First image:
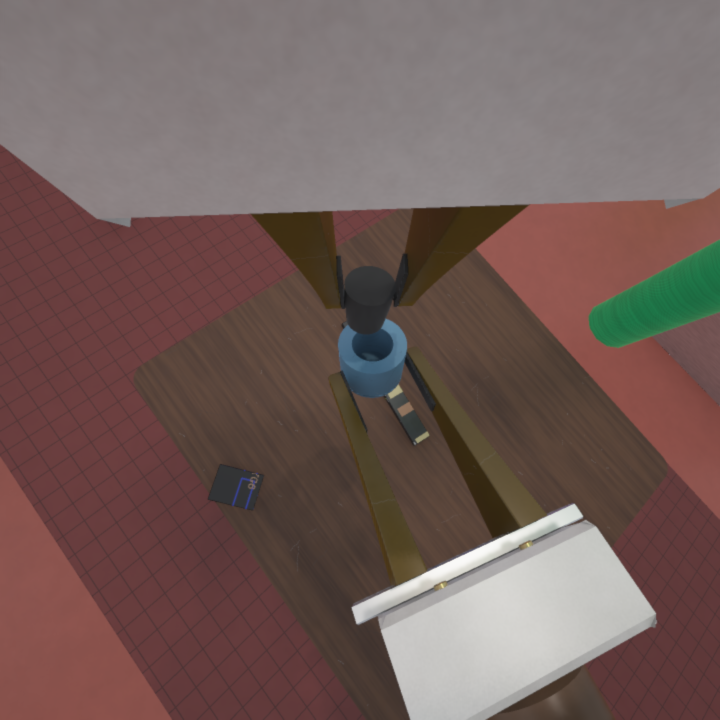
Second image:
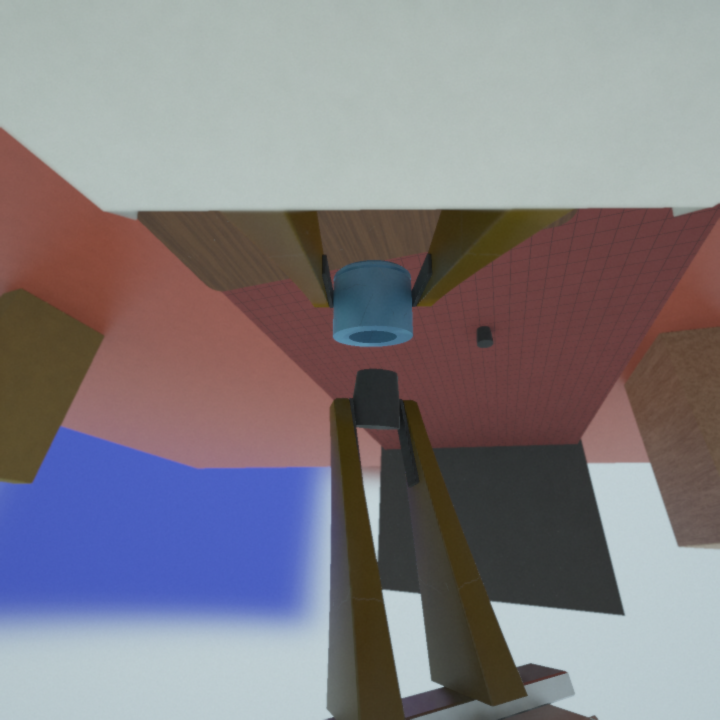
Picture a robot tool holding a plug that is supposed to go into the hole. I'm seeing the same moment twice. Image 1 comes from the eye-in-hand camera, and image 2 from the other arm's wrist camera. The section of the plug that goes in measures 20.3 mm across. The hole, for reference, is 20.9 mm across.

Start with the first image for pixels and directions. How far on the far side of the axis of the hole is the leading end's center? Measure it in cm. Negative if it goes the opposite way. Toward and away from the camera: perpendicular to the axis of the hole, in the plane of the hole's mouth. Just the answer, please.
0.39

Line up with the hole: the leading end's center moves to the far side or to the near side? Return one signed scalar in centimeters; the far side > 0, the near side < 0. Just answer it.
-0.39

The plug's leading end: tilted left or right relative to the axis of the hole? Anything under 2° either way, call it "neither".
Left

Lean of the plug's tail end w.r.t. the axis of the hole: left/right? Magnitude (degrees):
Right, 5°

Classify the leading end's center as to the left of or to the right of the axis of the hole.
Left

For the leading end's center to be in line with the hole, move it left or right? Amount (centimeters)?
Right, 0.38 cm

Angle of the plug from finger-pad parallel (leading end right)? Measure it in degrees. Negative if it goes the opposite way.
-5

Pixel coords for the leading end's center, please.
x=365, y=318

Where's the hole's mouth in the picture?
x=372, y=343

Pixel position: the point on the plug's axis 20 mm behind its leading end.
x=369, y=290

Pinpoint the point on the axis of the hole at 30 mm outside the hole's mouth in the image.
x=374, y=304

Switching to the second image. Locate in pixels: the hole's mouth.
x=372, y=337

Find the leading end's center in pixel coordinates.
x=377, y=373

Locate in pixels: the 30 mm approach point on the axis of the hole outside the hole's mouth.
x=373, y=406

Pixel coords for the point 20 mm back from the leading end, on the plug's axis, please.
x=374, y=419

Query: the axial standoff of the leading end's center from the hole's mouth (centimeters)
1.51 cm

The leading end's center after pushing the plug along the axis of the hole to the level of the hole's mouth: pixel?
x=376, y=340

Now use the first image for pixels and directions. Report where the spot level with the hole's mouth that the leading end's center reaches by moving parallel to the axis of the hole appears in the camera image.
x=365, y=337
